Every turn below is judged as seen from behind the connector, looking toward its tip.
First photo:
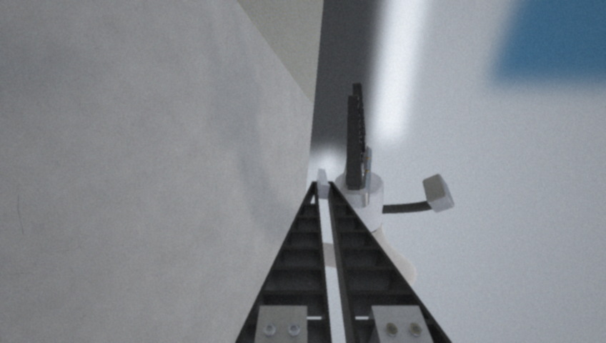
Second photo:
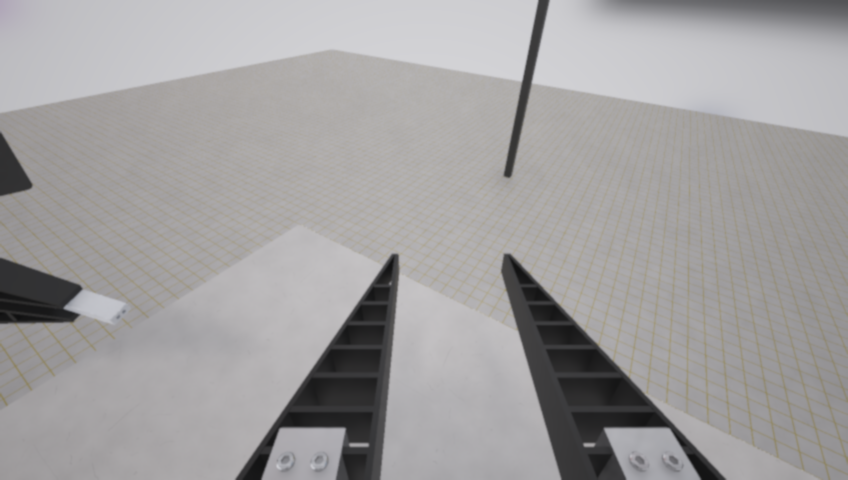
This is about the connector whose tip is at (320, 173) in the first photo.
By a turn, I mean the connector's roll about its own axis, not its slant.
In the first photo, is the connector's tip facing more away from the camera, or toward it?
away
